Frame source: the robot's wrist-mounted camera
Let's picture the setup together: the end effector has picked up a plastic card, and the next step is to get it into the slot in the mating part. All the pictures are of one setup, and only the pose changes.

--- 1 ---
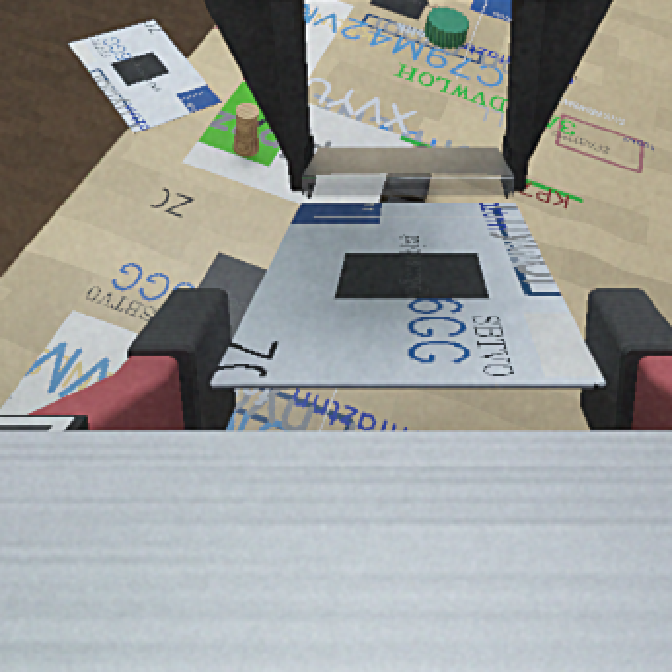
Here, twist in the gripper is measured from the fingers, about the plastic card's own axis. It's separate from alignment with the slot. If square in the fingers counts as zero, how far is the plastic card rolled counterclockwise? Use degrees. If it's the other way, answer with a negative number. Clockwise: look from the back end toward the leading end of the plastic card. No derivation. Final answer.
0
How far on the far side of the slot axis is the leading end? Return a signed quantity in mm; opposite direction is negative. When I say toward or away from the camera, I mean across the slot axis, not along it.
0.0
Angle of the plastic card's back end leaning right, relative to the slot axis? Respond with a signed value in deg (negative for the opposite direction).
0
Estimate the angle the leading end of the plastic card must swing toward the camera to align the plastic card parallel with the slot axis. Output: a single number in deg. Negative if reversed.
0
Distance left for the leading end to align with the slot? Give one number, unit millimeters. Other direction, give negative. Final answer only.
0.0
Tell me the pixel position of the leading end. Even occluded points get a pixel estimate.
(408, 203)
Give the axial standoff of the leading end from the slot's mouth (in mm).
15.8 mm

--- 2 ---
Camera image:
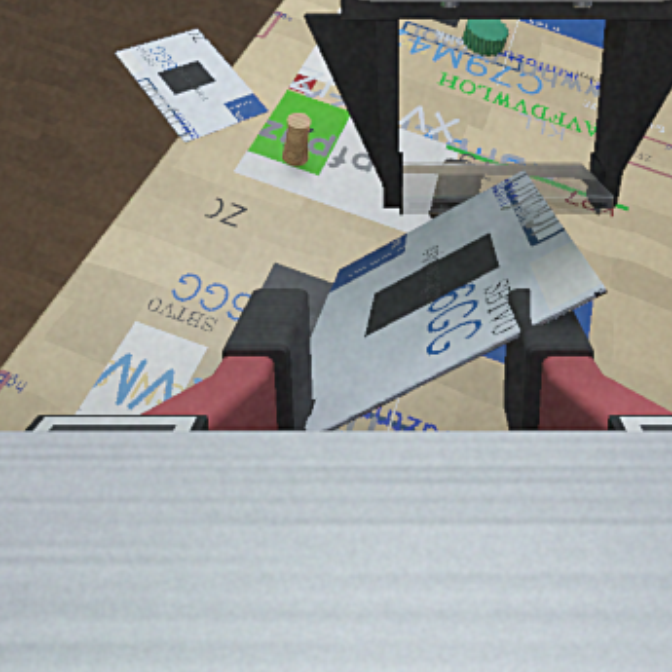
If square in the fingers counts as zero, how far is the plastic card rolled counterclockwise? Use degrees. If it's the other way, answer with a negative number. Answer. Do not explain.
30
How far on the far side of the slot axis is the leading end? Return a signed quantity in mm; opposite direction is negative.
-6.6
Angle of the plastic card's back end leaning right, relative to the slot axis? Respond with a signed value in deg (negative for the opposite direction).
-1
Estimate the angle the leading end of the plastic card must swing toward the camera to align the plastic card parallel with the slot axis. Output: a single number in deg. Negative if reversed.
4
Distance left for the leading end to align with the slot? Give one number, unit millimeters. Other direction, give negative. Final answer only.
-20.9
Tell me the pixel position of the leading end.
(430, 221)
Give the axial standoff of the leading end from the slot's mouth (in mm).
15.7 mm

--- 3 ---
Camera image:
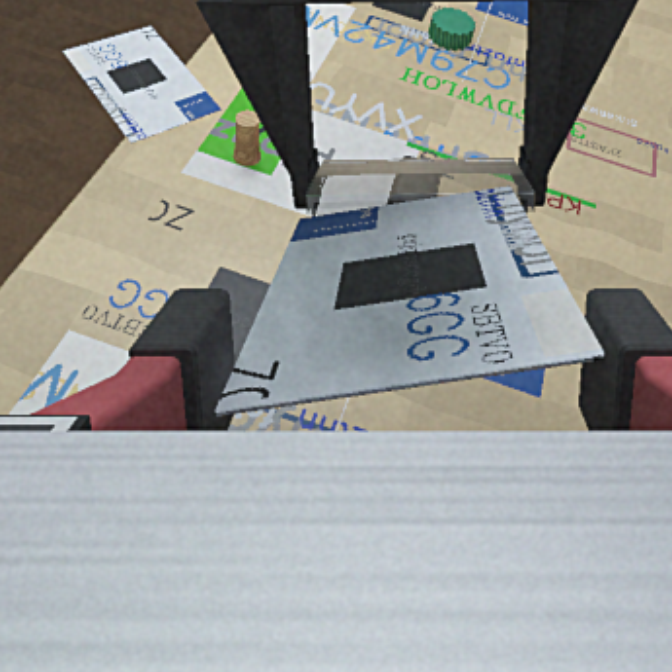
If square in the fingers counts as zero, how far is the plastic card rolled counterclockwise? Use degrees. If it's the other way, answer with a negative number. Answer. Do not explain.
9
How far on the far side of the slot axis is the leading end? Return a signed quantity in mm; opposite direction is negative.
-0.6
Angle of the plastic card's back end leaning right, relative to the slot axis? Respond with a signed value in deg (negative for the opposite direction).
1
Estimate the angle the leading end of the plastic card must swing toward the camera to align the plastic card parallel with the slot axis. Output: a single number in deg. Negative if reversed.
0
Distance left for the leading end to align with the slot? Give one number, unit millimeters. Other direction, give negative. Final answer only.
-4.0
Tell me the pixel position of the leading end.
(404, 203)
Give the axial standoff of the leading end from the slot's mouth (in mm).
1.5 mm

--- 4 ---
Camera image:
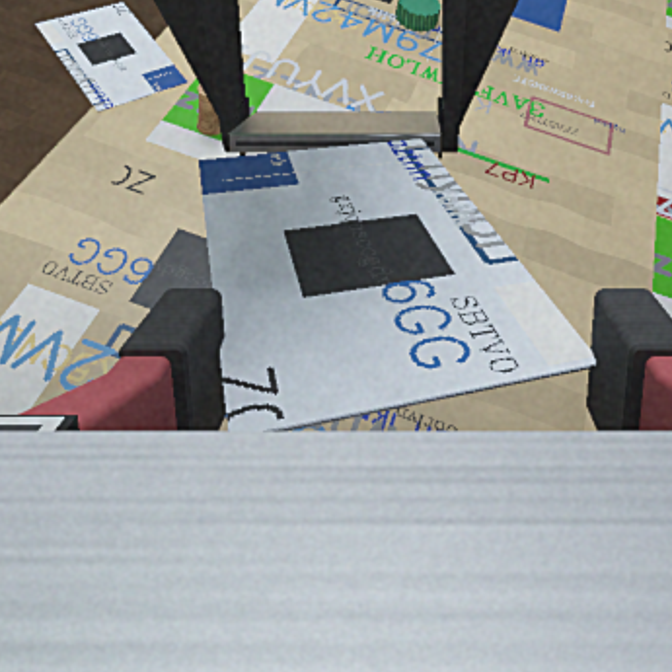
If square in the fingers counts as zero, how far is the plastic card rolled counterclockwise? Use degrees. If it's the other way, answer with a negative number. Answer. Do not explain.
-2
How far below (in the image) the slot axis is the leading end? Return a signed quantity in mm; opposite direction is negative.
-3.6
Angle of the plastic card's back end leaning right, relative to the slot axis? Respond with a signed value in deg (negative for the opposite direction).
17
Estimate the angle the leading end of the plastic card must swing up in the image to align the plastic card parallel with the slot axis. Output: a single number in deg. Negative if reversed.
-12
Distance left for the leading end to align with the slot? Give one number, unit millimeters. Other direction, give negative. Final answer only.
-2.4
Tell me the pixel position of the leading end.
(314, 150)
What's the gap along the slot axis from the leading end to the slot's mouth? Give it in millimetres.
Unclear from nearly end-on: probably 20 to 41 mm. A look from the side would settle it.

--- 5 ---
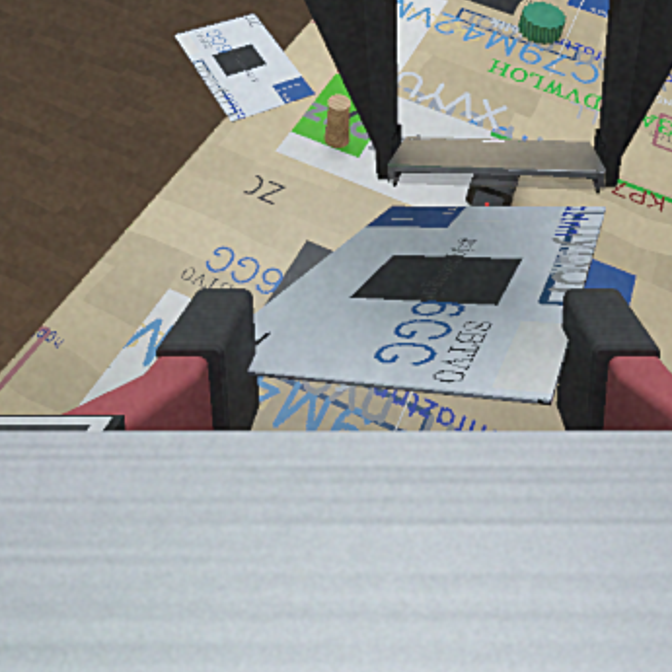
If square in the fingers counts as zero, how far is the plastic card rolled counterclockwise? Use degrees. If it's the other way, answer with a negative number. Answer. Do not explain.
6
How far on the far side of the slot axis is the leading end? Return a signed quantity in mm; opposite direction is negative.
3.1
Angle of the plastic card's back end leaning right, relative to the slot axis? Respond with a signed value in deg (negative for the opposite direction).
-12
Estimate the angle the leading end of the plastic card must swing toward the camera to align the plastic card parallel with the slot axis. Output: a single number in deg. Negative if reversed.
0
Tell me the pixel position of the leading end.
(493, 207)
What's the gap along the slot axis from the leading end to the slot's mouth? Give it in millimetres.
Unclear from nearly end-on: probably 13 to 33 mm. A look from the side would settle it.

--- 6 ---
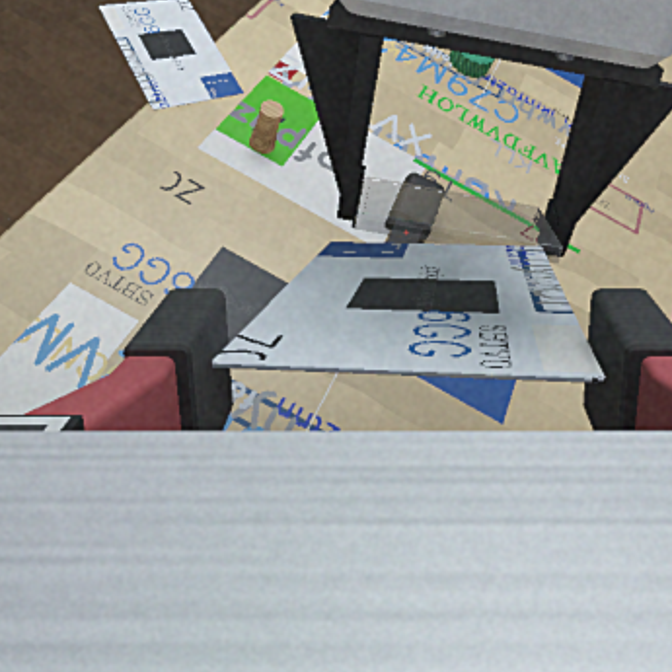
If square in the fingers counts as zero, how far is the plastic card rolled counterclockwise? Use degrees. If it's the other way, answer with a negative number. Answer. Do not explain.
0
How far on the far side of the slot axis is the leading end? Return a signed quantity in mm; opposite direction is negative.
-4.7
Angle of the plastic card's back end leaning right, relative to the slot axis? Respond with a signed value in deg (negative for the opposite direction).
-4
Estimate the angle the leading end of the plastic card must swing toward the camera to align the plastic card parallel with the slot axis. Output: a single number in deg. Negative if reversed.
9
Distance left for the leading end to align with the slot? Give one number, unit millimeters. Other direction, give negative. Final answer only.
-6.6
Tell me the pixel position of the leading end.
(434, 245)
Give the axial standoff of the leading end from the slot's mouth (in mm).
15.5 mm

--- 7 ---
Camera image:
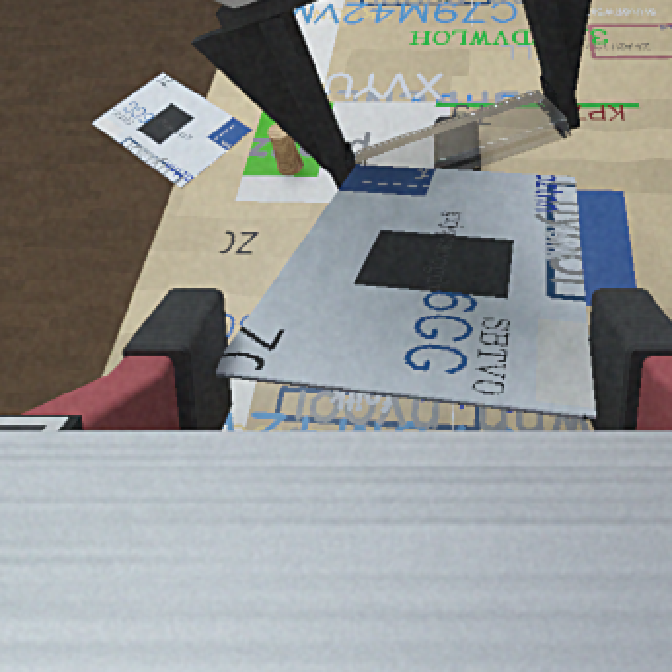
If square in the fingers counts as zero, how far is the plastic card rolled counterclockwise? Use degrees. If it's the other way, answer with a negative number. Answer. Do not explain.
0
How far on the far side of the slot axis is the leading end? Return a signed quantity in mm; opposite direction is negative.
-0.3
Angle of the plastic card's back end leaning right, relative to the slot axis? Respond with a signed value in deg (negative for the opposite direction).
-12
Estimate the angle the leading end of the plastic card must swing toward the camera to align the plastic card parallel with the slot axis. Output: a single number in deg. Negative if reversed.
0
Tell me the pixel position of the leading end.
(462, 171)
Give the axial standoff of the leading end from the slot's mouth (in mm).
8.1 mm

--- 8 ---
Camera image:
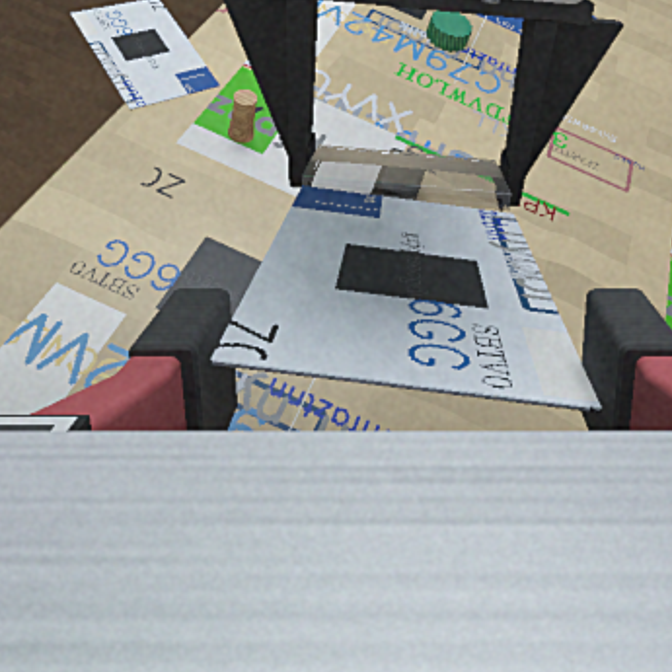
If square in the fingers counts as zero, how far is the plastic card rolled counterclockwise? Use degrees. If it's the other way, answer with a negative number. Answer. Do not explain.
-8
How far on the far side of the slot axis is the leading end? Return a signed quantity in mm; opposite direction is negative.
-3.4
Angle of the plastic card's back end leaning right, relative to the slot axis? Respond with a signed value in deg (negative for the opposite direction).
0
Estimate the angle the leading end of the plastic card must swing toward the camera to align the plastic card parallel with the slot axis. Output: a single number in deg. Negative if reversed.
0
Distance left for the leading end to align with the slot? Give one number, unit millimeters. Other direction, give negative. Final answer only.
0.5
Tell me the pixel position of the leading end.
(408, 201)
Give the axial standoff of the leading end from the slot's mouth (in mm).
18.1 mm
